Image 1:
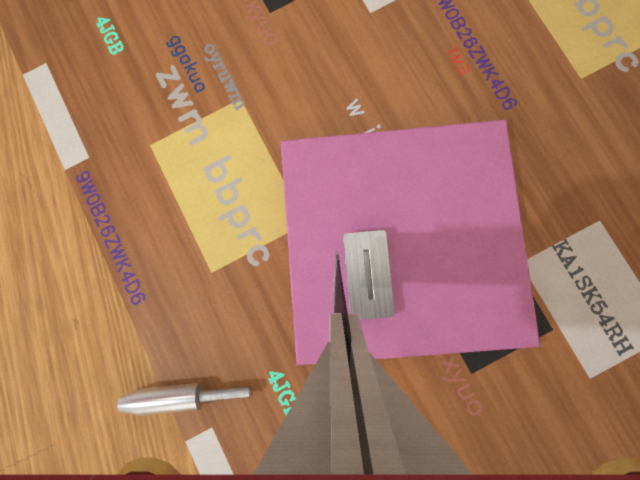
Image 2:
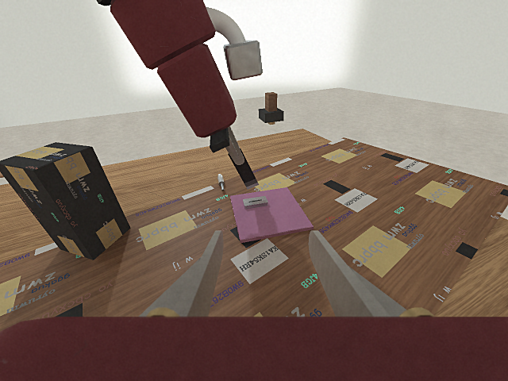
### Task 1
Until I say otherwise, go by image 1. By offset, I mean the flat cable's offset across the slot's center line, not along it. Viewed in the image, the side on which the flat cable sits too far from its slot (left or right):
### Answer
Left

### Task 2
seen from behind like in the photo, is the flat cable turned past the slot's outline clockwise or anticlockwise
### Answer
clockwise

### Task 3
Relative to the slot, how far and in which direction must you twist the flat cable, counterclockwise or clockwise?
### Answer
Twist it 7.5° counterclockwise.

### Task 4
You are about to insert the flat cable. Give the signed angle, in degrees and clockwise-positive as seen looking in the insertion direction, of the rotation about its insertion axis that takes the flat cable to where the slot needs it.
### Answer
-7.5°

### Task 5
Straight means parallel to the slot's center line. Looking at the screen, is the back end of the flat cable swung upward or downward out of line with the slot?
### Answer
downward

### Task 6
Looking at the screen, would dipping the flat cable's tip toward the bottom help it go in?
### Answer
Yes

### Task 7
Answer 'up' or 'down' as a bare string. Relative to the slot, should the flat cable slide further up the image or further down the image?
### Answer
up

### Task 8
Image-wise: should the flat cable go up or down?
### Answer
Up

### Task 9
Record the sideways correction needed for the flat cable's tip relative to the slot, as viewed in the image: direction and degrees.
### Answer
Right, 2.3°

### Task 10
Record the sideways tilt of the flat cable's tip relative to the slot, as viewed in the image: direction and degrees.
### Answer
Left, 2.3°

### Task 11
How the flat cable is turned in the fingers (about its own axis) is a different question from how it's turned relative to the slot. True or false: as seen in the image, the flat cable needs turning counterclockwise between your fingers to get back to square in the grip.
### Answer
True

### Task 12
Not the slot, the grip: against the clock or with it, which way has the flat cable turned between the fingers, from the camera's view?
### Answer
with
